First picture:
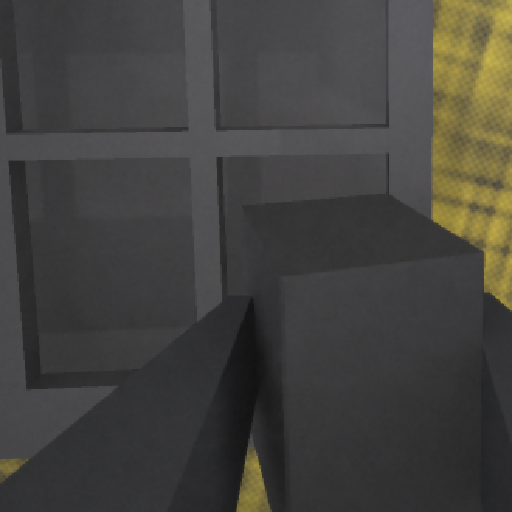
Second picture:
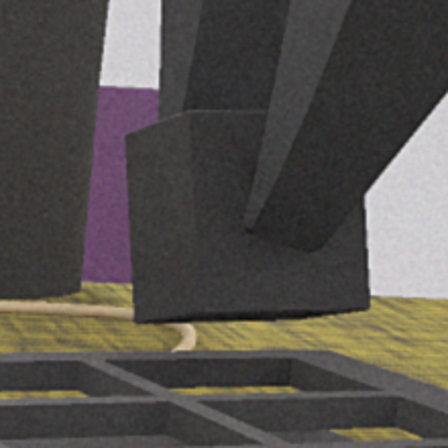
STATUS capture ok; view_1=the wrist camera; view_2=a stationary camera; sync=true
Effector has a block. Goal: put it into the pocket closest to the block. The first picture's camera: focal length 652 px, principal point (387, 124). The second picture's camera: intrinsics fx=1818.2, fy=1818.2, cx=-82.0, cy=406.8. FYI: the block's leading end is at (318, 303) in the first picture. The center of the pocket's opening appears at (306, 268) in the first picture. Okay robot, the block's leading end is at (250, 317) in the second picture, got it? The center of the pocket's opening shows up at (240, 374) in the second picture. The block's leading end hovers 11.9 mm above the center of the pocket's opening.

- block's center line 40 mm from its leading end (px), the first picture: (385, 407)
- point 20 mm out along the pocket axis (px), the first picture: (301, 305)
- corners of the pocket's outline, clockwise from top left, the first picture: (216, 156), (389, 153), (390, 373), (225, 380)
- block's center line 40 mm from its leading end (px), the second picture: (241, 132)
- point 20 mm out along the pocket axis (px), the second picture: (249, 282)
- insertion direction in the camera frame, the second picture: [-0.06, 0.97, 0.21]
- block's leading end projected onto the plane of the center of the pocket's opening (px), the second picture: (245, 372)
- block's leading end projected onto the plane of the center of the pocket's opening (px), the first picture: (319, 281)
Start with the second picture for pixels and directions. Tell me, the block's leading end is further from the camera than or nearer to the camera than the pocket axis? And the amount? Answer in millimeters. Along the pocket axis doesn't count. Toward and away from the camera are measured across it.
further, 3.9 mm
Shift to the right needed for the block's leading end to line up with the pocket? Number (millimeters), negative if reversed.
-1.1
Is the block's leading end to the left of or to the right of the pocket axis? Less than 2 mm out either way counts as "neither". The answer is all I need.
neither
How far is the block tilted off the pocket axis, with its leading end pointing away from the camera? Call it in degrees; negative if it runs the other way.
-12
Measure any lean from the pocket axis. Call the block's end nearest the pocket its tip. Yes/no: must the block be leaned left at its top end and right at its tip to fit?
no
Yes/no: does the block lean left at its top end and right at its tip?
yes
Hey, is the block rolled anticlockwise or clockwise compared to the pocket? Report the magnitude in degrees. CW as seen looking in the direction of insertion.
0°
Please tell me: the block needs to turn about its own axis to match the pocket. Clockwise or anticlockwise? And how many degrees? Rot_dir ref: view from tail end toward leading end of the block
0°
